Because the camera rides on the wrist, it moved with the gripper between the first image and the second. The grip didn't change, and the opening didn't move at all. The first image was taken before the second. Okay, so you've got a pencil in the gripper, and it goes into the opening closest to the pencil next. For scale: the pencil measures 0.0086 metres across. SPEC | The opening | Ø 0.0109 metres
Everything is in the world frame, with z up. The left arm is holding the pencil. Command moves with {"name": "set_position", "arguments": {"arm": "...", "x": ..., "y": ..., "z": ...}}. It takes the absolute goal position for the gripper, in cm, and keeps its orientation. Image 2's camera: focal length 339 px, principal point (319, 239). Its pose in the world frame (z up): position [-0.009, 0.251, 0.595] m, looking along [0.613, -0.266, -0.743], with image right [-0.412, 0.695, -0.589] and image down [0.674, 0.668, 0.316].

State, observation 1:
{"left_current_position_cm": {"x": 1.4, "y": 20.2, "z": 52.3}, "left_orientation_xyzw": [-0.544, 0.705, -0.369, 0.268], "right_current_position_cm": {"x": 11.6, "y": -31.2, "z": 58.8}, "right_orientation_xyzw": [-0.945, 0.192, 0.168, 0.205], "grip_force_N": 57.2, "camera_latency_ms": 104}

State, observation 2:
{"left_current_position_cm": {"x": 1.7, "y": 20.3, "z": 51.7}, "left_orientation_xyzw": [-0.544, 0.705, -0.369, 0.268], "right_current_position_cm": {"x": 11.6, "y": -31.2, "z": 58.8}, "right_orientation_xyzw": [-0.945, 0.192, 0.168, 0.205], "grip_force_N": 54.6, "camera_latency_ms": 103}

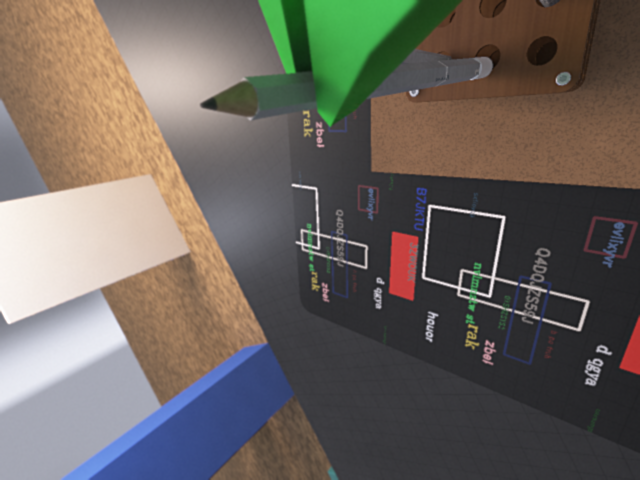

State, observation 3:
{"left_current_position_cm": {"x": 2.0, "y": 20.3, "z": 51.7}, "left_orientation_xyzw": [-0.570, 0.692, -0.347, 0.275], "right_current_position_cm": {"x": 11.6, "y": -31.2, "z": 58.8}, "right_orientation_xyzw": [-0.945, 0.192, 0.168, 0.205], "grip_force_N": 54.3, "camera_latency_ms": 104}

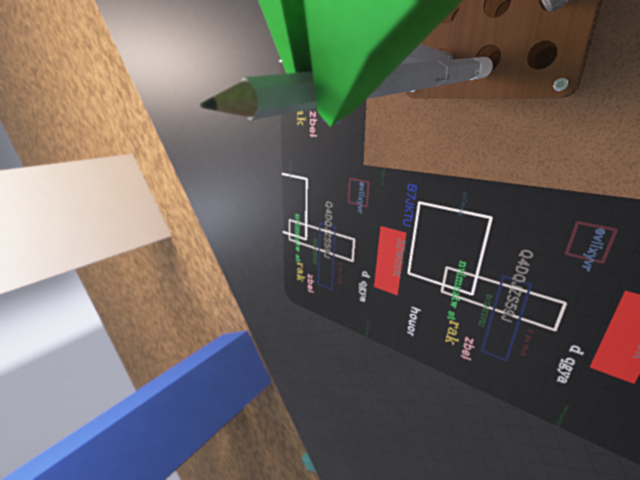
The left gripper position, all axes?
{"x": 2.0, "y": 20.3, "z": 51.7}
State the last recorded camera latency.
104 ms
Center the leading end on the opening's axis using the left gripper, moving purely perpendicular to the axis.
{"name": "set_position", "arguments": {"arm": "left", "x": 1.6, "y": 20.2, "z": 51.7}}
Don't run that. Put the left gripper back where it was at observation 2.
{"name": "set_position", "arguments": {"arm": "left", "x": 1.7, "y": 20.3, "z": 51.7}}
